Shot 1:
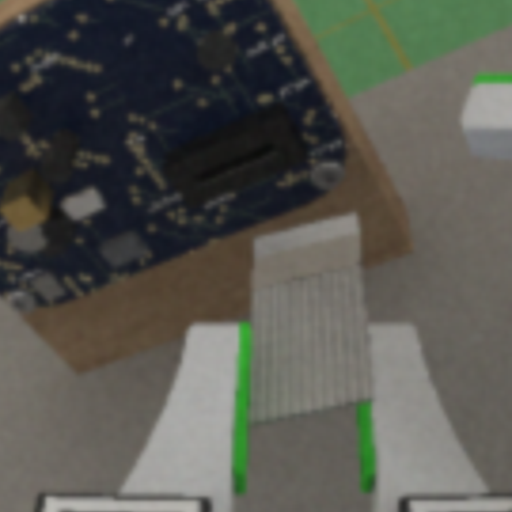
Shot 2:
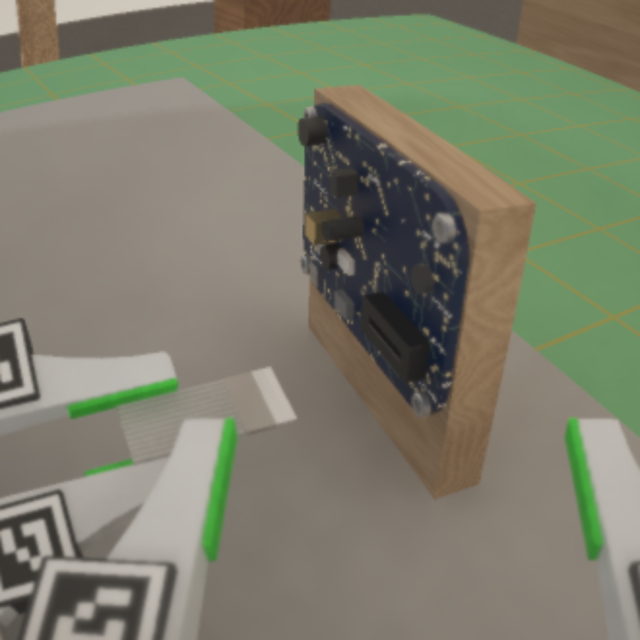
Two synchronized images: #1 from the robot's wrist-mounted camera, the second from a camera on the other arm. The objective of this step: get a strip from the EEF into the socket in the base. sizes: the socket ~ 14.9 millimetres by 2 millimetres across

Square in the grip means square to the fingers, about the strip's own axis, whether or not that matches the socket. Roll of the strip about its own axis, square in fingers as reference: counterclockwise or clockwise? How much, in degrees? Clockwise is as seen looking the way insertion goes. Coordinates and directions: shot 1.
Counterclockwise, 18°

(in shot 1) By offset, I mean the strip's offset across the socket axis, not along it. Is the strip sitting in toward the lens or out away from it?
in

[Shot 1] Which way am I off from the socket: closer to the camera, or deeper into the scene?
Closer to the camera.
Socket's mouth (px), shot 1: [234, 165]
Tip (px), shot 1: [306, 228]
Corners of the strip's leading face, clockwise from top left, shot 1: [254, 238], [356, 212], [358, 219], [257, 244]
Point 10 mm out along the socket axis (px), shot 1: [231, 201]
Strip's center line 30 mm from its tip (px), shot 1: [310, 404]
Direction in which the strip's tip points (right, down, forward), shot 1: [0.00, -0.70, 0.72]
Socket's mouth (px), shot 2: [383, 338]
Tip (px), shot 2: [283, 393]
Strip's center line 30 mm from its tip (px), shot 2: [130, 433]
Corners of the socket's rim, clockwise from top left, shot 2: [369, 317], [399, 353], [399, 360], [368, 324]
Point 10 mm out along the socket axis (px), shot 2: [342, 347]
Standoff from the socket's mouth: 29.4 mm
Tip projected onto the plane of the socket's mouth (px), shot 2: [417, 359]
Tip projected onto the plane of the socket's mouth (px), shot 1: [302, 111]
